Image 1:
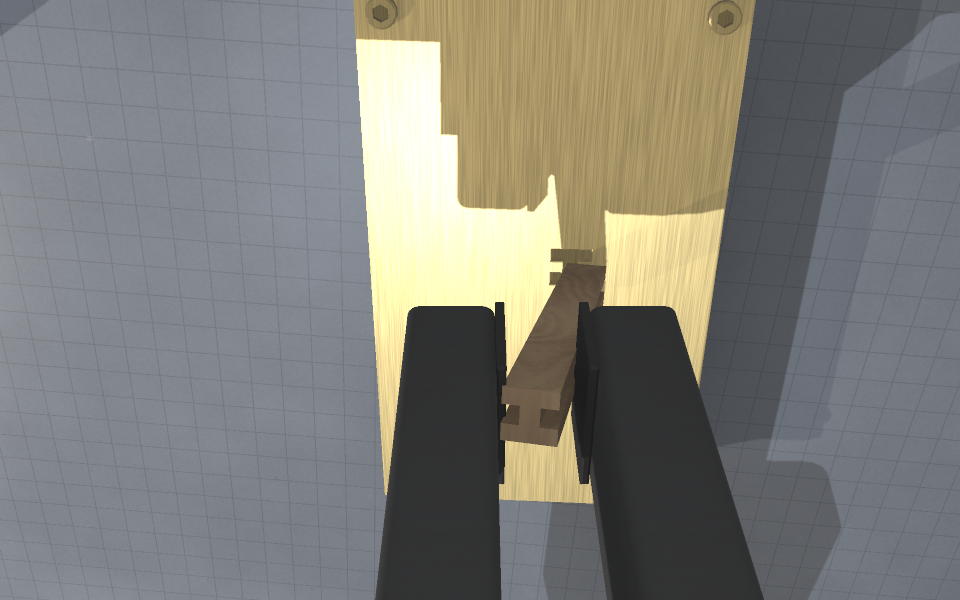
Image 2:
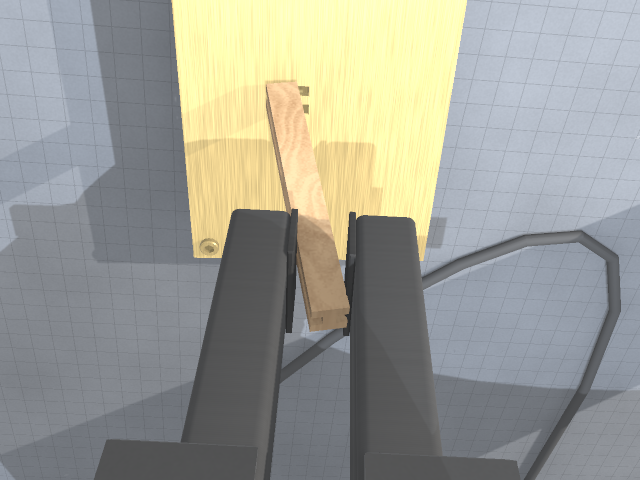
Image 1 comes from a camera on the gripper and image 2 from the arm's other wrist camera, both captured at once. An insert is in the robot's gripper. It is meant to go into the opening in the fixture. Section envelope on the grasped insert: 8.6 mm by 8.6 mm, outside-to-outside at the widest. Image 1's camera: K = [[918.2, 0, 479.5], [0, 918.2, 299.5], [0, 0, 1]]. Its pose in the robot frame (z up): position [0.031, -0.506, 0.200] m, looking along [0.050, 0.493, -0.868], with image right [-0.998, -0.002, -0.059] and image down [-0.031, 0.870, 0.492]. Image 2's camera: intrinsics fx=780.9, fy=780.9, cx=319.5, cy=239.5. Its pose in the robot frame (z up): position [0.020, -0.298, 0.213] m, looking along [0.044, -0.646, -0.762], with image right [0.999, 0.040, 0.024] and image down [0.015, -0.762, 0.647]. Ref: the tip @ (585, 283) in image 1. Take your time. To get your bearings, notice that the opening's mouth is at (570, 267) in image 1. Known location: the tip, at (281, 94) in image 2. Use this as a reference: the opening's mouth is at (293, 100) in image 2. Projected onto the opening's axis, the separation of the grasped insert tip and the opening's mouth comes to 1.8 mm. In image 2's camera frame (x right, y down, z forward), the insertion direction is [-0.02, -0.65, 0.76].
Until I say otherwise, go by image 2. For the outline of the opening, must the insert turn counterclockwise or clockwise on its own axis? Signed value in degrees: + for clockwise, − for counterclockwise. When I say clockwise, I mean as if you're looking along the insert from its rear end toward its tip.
0
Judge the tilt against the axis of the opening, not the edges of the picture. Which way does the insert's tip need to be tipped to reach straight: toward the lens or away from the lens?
Away from the lens, by 13°.
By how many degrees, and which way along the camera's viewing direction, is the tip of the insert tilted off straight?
13° toward the camera
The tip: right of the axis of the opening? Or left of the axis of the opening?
Left
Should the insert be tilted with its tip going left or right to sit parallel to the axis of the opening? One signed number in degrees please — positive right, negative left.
+9
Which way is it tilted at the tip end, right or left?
left
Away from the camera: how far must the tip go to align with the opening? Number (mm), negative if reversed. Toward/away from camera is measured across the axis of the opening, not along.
+2.8
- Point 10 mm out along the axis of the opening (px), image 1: (572, 289)
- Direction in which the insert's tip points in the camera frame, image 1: [0.22, -0.28, 0.94]
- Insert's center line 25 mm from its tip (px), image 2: (295, 159)
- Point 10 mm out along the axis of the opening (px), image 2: (292, 118)
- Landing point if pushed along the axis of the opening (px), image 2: (281, 91)
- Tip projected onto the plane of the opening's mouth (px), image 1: (585, 279)
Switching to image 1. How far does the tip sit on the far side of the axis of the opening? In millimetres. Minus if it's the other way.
+3.2
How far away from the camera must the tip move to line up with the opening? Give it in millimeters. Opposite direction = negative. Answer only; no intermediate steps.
-3.2
